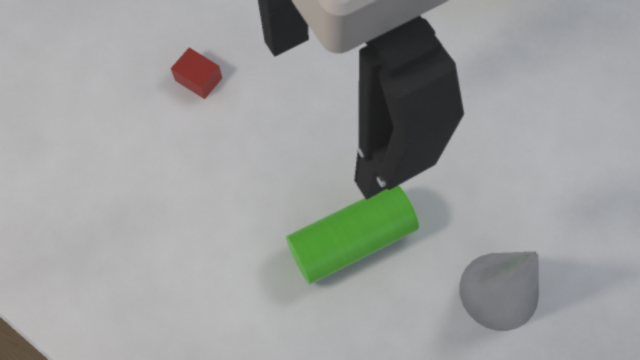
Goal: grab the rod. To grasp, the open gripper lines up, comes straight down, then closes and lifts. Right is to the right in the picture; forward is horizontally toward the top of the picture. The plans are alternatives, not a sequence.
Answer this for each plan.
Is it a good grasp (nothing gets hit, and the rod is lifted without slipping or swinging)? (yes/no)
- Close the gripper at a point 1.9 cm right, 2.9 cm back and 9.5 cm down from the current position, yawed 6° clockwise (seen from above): no
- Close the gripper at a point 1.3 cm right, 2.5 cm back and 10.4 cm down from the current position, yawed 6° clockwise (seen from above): no
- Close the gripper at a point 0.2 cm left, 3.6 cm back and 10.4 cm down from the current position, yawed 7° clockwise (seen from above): no
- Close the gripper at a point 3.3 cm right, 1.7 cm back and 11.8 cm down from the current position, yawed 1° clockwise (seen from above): yes
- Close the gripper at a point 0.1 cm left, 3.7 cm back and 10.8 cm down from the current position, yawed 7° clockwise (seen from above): no
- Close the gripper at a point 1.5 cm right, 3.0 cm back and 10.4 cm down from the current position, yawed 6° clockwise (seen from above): no
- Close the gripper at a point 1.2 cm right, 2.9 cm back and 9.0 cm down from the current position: no
